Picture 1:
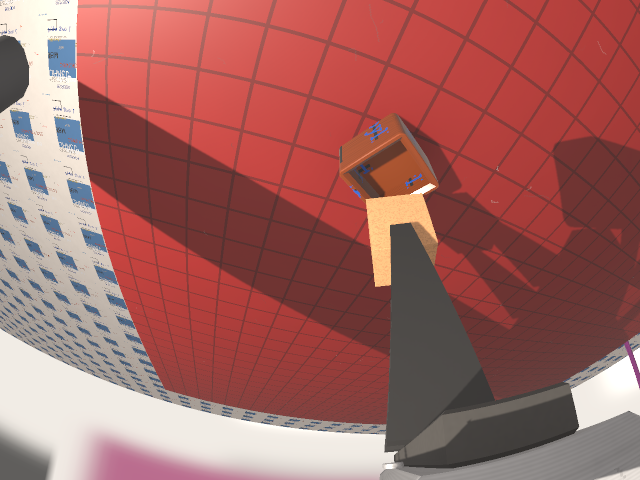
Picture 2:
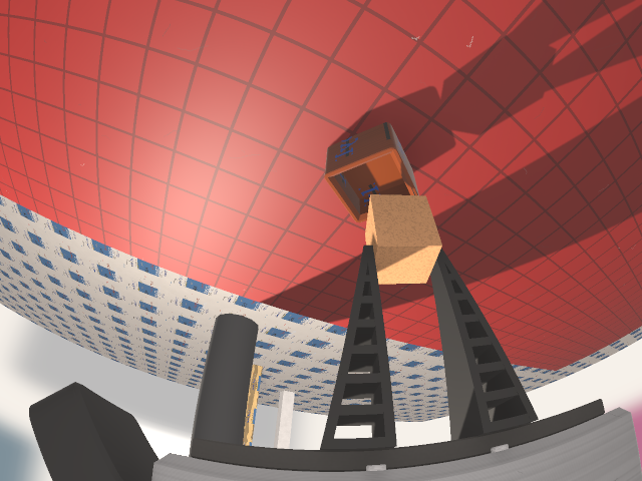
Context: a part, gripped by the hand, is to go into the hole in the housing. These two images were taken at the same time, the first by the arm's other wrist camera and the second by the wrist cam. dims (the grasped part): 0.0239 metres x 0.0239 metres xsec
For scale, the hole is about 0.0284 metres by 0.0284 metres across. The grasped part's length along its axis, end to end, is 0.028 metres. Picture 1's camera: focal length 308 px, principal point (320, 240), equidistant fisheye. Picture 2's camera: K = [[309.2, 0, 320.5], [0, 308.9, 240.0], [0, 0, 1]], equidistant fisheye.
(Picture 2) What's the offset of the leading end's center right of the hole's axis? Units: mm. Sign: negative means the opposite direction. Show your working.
Leading end at (394, 215), hole at (374, 189)
Gap along the axis ≈ 16.5 mm
Pushed straight in, it lands at (390, 191)
Its miss has a component of 16.1 px right
Scale that way ≈ 2.1 px/mm
Offset = 16.1 / 2.1 = 7.7 mm
Answer: 7.7
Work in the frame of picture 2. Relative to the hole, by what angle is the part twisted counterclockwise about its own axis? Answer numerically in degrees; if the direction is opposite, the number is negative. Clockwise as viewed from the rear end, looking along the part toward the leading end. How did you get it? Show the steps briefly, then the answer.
Across its leading end, its midline runs from (367, 215) to (420, 216)
Matched to the hole, that would run from (369, 225) to (419, 206)
So it's rolled about 30° clockwise
Answer: -30
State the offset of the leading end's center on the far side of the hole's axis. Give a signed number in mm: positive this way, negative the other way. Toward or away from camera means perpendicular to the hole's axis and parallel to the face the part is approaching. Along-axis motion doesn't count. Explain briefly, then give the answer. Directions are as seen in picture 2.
Picture 2: leading end at (394, 215), hole at (374, 189)
Picture 1: leading end at (394, 216), hole at (391, 180)
Let g be the gap along the axis, d the offset away from picture 2's camera, and s the offset to the right in picture 2
s ≈ 7.7 mm
In picture 2 it looks 12.3 mm out along the axis: 0.64 g + 0.77 d - 0.03 s = 12.3
In picture 1 it looks -2.1 mm across the axis (right is positive): -1.0 d + 0.07 s = -2.1
Solving: g = 16.4 mm, d = 2.6 mm
Answer: 2.6
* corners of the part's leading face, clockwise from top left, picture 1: (365, 199), (421, 192), (419, 231), (369, 237)
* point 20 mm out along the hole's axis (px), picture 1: (397, 207)
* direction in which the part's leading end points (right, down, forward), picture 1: [0.02, -0.74, 0.67]
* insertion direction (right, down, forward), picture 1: [0.05, -0.71, 0.70]
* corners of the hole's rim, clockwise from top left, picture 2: (333, 178), (390, 155), (412, 199), (360, 217)
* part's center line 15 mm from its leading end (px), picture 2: (399, 241)
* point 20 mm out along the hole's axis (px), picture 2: (377, 219)
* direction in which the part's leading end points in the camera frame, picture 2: [0.02, -0.74, 0.67]
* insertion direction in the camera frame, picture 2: [0.06, -0.76, 0.65]
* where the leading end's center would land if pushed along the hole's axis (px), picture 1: (389, 193)
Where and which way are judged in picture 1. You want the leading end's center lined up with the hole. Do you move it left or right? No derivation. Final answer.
right
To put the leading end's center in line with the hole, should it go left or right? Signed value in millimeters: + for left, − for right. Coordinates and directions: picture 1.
-2.0
